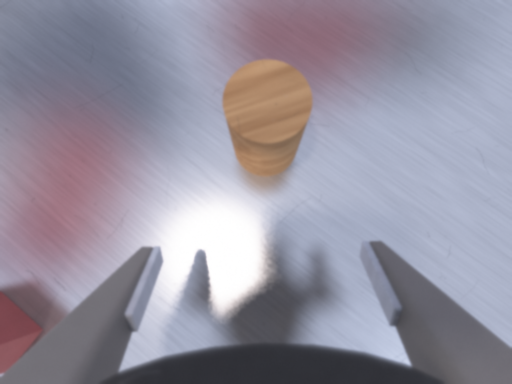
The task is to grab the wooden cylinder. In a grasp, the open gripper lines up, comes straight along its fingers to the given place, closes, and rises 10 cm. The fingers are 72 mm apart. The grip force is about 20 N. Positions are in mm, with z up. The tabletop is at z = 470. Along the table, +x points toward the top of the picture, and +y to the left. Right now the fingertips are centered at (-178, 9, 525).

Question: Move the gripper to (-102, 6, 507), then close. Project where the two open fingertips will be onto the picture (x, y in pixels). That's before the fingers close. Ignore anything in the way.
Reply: (190, 87) and (344, 82)

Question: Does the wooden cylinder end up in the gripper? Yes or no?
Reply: Yes
